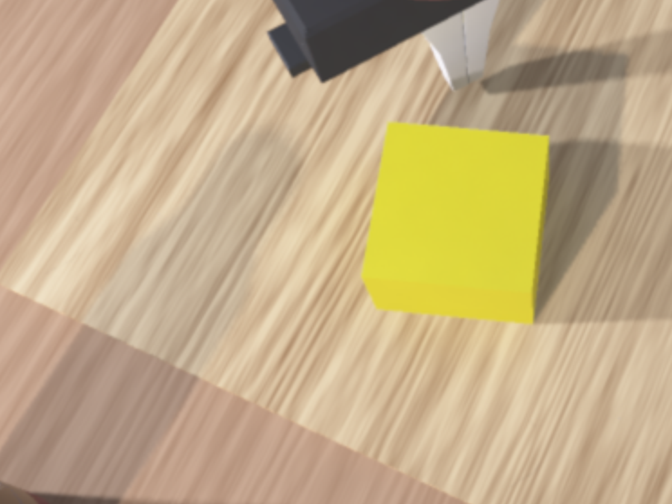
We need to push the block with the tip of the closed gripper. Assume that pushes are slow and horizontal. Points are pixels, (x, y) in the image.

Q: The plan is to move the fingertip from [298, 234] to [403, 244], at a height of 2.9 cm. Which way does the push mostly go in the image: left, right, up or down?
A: right

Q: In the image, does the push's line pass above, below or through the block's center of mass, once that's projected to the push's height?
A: Below it

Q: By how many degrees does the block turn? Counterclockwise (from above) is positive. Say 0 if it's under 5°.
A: 14
